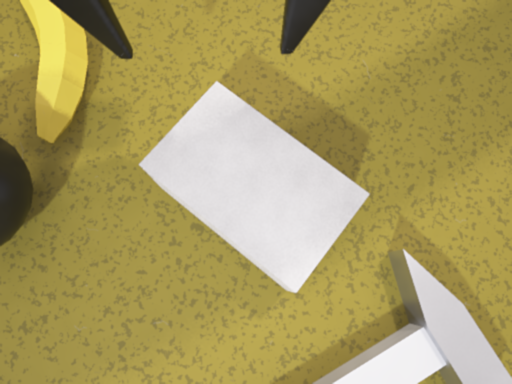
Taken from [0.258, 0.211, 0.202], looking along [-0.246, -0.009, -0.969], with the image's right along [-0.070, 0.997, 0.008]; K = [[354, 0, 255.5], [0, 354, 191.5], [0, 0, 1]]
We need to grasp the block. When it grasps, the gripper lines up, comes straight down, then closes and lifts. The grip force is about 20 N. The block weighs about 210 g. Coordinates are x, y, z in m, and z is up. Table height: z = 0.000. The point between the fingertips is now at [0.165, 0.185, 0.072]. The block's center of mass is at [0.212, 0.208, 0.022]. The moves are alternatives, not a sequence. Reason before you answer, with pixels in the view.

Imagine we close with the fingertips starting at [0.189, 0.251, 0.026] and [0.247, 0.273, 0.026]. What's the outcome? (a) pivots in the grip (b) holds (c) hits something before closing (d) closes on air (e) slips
Open fingertips: [337, 152] and [380, 267]
Their height above the table: 0.026 m
Way in: clear.
The fingers overlap it by 0.018 m from their tips.
They meet a corner or a slope.
That's too steep for friction to hold.
Answer: e

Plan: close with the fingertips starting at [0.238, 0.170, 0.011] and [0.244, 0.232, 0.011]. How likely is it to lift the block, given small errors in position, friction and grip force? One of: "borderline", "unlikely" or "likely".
Open fingertips: [179, 238] and [293, 258]
Their height above the table: 0.011 m
Way in: a finger hits the block at [302, 259].
Answer: unlikely

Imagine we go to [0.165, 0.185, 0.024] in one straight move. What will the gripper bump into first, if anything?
Path of the gripper's tip: [206, 51] to [217, 105]
Height above the table: 0.072 m to 0.024 m
Nothing is in the way.
Answer: Nothing
